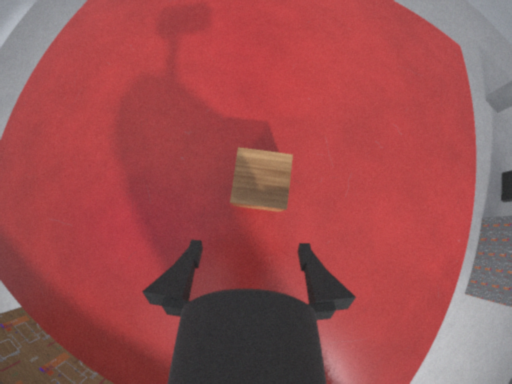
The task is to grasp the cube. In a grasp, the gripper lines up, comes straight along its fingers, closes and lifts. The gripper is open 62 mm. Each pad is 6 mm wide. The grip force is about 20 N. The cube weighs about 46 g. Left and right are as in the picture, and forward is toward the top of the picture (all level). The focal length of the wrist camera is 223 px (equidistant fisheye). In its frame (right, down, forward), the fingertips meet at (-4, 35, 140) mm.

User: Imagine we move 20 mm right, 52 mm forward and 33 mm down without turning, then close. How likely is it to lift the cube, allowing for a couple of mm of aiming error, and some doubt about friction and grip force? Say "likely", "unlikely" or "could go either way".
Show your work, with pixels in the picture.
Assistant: Open fingertips: (237, 175) and (312, 177)
Their height above the table: 29 mm
Way in: a finger hits the cube at (231, 192).
Answer: unlikely

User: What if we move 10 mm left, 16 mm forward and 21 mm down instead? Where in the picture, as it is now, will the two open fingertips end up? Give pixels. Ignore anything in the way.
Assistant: (195, 219) and (278, 222)

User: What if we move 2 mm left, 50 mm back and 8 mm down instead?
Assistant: (204, 310) and (291, 312)

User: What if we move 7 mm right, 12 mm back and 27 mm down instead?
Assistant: (219, 256) and (299, 257)

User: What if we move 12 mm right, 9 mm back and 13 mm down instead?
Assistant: (223, 255) and (310, 256)

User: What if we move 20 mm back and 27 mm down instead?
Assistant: (210, 266) and (290, 268)

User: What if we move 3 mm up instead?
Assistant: (201, 245) and (299, 247)

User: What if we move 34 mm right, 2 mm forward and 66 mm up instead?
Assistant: (257, 261) and (405, 253)
